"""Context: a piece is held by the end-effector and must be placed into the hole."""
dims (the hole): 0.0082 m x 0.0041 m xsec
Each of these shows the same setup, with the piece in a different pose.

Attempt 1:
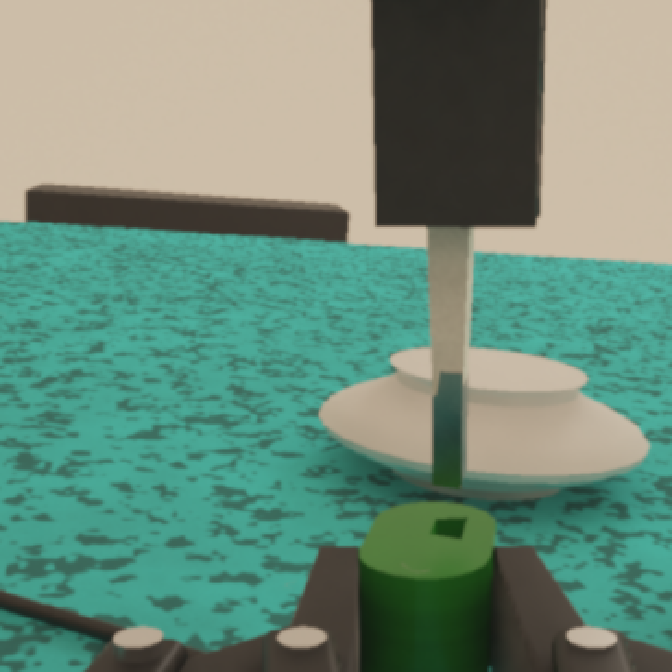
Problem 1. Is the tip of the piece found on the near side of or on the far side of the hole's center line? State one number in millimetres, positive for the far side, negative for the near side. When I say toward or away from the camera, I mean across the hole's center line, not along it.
0.0
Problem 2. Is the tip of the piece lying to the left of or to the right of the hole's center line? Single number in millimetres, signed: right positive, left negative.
0.0
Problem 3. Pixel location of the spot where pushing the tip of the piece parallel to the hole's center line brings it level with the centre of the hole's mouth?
[448, 527]
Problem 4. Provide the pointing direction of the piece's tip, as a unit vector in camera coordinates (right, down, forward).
[0.01, 0.97, 0.22]

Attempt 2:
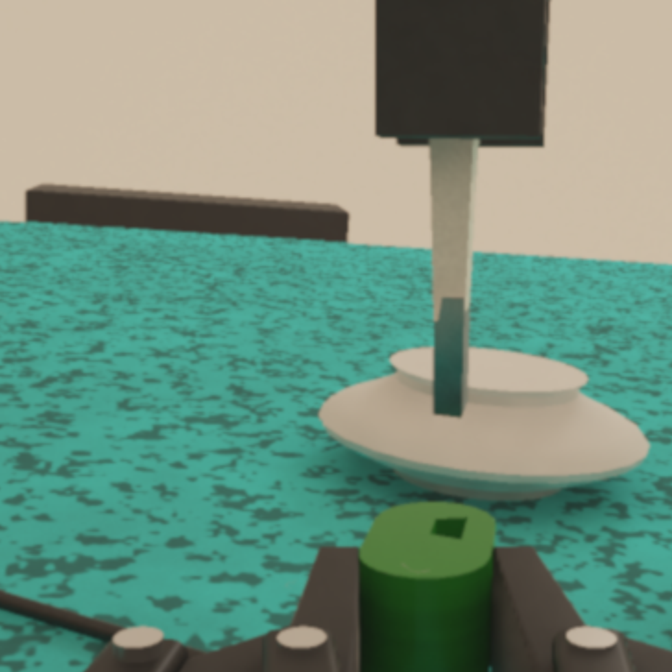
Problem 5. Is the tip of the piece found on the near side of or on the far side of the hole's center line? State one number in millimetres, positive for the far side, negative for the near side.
0.0
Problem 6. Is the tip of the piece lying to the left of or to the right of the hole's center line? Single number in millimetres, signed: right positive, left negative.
0.0
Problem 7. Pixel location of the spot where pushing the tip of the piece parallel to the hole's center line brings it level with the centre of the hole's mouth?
[448, 527]
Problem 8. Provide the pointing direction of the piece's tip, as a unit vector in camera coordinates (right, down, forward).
[0.00, 0.97, 0.23]

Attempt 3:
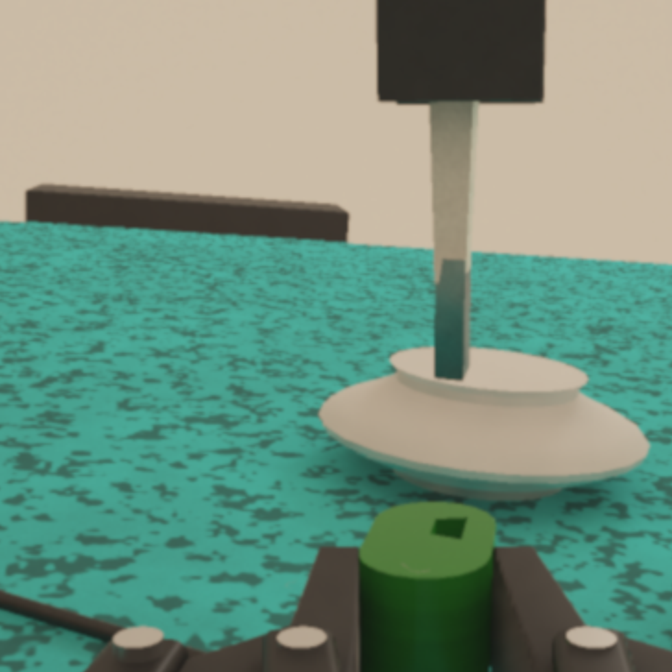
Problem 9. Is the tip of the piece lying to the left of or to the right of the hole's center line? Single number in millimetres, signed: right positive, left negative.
0.1
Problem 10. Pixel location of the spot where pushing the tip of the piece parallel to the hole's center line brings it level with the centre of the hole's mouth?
[449, 527]
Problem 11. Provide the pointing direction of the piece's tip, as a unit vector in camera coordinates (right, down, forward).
[0.01, 0.97, 0.22]

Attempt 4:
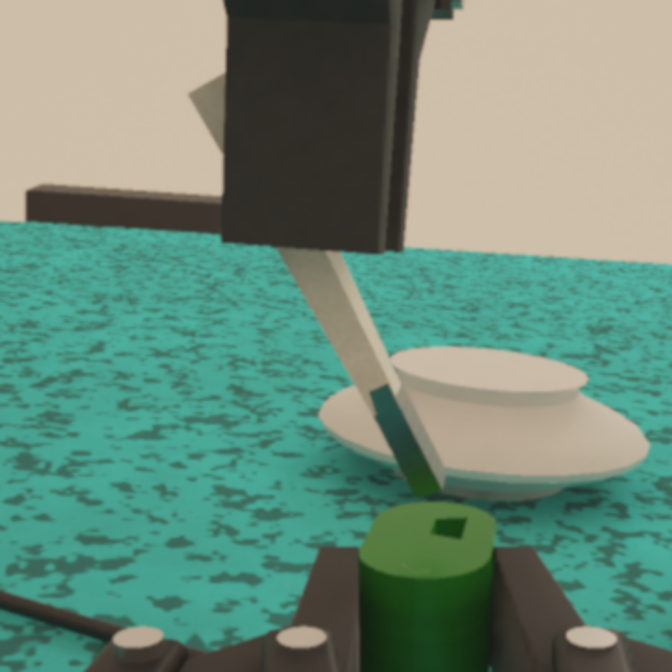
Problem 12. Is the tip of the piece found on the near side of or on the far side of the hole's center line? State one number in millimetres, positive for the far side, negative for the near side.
-2.2
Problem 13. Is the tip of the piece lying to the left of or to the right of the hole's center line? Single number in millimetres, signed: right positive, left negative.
-2.2
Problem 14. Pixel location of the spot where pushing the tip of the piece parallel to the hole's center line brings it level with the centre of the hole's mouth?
[431, 533]
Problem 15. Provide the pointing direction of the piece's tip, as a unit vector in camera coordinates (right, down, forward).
[0.46, 0.88, 0.13]

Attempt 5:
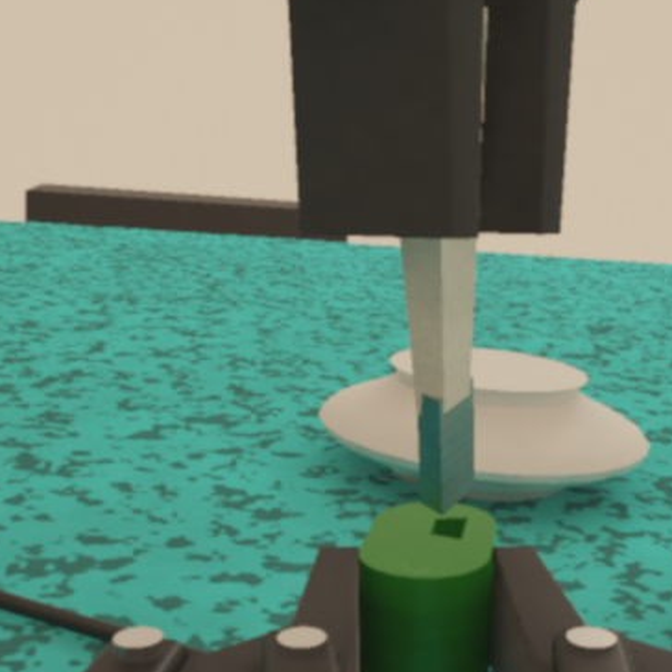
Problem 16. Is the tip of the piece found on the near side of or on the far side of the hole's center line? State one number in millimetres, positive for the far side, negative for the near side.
-8.4
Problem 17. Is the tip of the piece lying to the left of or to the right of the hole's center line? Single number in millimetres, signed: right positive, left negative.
-0.5
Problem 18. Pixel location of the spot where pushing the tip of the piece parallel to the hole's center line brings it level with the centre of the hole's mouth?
[444, 551]
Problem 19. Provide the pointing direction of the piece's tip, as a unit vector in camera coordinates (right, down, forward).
[0.05, 0.91, 0.40]

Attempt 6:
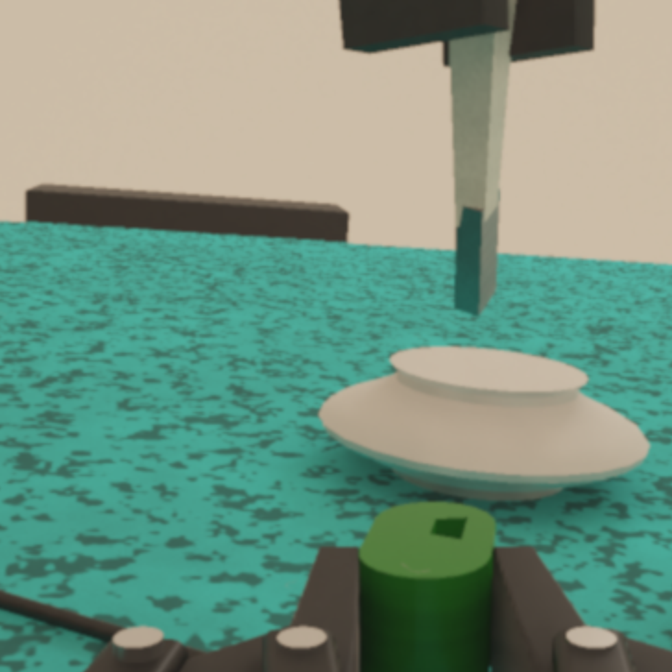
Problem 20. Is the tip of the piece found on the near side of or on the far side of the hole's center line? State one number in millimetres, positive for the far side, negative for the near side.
10.0
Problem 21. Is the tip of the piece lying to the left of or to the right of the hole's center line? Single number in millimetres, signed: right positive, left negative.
2.9
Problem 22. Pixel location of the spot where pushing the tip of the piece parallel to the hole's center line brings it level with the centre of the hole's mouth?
[471, 501]
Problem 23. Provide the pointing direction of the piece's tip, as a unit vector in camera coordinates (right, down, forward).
[0.03, 0.84, 0.54]

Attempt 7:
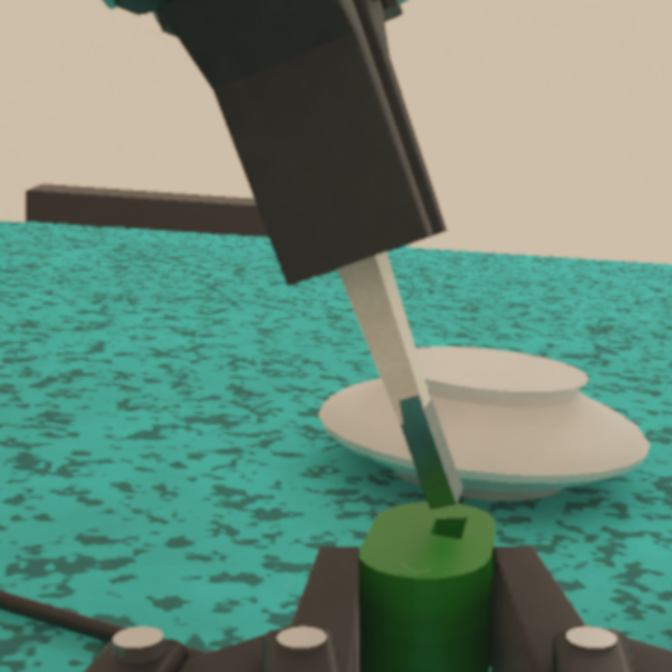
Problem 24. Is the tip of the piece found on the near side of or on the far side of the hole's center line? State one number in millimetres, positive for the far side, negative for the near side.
1.8
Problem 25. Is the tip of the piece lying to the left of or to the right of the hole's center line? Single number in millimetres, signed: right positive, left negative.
-0.3
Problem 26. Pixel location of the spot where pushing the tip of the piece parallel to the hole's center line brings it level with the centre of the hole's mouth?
[446, 522]
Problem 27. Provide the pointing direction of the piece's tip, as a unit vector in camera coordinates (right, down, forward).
[0.33, 0.94, 0.10]

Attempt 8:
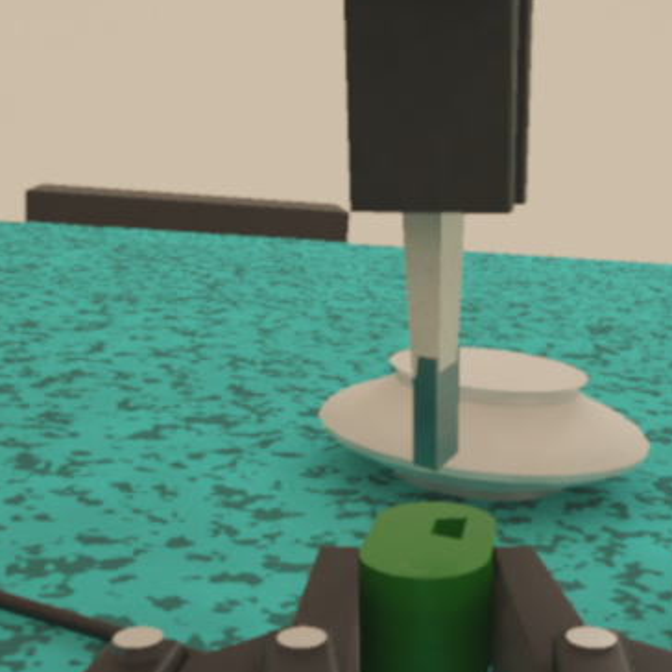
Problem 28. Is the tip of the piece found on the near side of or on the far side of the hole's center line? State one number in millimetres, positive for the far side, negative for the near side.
2.8
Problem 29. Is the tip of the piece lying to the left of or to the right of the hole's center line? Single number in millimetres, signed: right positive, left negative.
-1.9
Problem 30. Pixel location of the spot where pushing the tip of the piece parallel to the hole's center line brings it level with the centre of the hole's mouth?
[434, 519]
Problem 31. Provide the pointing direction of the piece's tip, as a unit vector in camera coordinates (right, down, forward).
[0.02, 0.96, 0.29]
